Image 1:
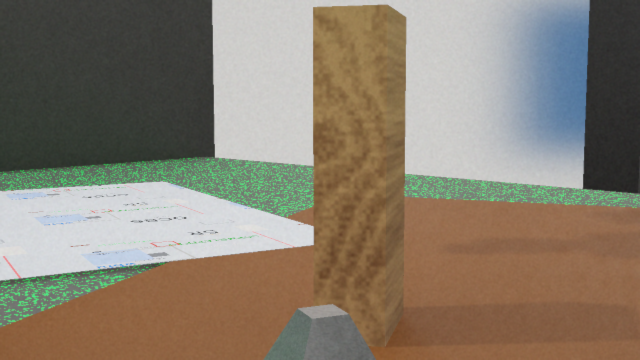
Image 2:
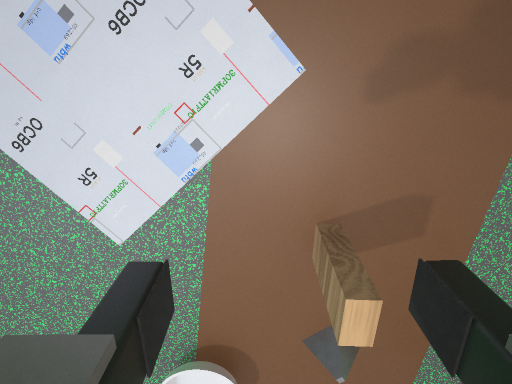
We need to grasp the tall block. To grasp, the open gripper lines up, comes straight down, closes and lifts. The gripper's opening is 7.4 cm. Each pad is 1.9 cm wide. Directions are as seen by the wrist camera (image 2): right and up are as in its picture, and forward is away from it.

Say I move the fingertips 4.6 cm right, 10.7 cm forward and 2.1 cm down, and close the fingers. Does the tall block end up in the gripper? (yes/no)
yes

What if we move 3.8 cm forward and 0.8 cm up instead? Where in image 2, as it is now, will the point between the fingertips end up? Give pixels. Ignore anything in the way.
(281, 240)

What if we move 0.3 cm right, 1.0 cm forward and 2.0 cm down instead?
(297, 336)

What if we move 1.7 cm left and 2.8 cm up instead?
(236, 193)

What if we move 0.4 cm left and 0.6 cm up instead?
(278, 266)

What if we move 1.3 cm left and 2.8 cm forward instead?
(251, 263)

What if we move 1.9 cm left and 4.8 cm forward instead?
(239, 253)
